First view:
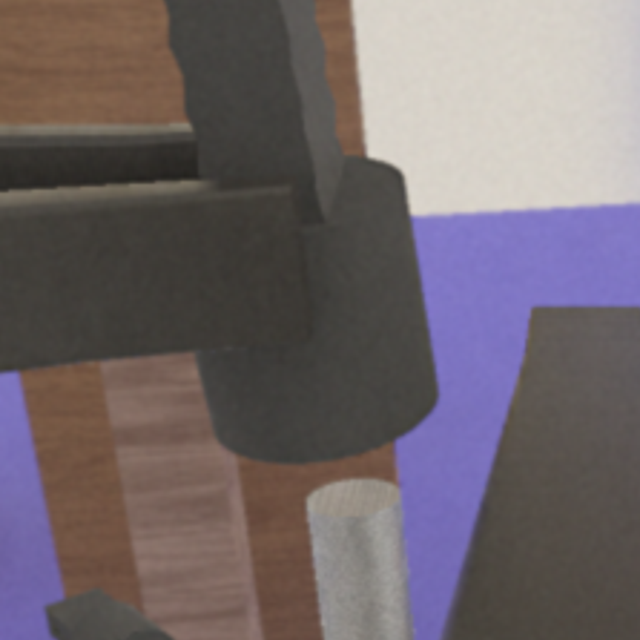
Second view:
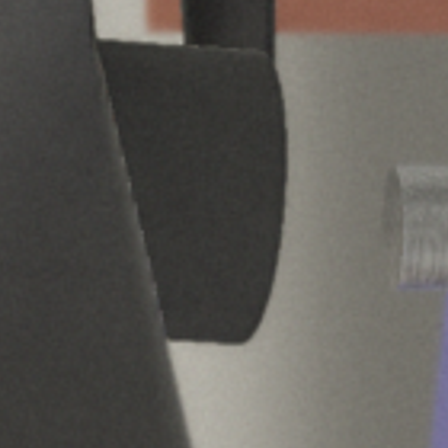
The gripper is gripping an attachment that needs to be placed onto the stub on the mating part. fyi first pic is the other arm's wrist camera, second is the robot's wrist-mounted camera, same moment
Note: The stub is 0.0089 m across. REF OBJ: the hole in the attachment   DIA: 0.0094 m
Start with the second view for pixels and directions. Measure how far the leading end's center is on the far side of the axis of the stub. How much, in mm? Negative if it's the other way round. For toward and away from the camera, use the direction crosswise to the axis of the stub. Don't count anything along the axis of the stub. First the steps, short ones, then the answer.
The second view: leading end at (252, 198), stub at (392, 228)
The first view: leading end at (327, 409), stub at (353, 497)
Let g be the gap along the axis, d the offset away from the second view's camera, and s the offset downward in the second view
s ≈ -2.0 mm
In the second view it looks 9.5 mm out along the axis: 0.99 g + 0.16 d = 9.5
In the first view it looks -1.5 mm across the axis (right is positive): 0.92 d - 0.4 s = -1.5
Solving: g = 10.0 mm, d = -2.5 mm
Answer: -2.5

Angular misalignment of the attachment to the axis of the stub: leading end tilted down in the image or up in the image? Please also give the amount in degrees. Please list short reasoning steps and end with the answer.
Leading end at (252, 198)
10 mm back along its center line: (110, 188)
If it were straight, that would be at (107, 198)
The difference has a component of 10.4 px up in the image
At about 14.52 px/mm, that's 10.4 / 14.52 = 0.7 mm
Its back end leans asin(0.7 / 10) = 4° that way, so its leading end points down in the image
Answer: 4° down

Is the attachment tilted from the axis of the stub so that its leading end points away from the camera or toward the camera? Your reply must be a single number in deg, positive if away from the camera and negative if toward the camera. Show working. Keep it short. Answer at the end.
If it were straight, the attachment would be seen about 84° from end-on
It's seen about 77° from end-on
Its back end leans 84 - 77 = 7° toward the camera, so its leading end points away from the camera
Answer: 7

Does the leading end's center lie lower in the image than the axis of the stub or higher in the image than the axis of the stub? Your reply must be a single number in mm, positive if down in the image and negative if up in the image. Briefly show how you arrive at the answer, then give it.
Leading end at (252, 198), stub at (392, 228)
Gap along the axis ≈ 10.1 mm
Pushed straight on, it lands at (398, 198)
Its miss has a component of 29.3 px up in the image
Scale that way ≈ 14.36 px/mm
Offset = 29.3 / 14.36 = 2.0 mm
Answer: -2.0
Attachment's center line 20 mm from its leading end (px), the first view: (283, 196)
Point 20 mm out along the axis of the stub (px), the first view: (331, 292)
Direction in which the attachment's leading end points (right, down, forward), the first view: [0.09, 0.85, 0.52]
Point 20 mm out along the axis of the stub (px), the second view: (107, 228)
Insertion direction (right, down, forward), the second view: [1.00, 0.00, 0.00]
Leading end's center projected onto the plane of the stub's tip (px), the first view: (339, 511)

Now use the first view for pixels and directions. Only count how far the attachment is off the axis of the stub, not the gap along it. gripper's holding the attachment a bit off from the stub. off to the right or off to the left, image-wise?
to the left

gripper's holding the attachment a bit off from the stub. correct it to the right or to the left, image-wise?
to the right

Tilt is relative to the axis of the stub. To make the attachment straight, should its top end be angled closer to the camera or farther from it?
It should be angled farther from the camera.
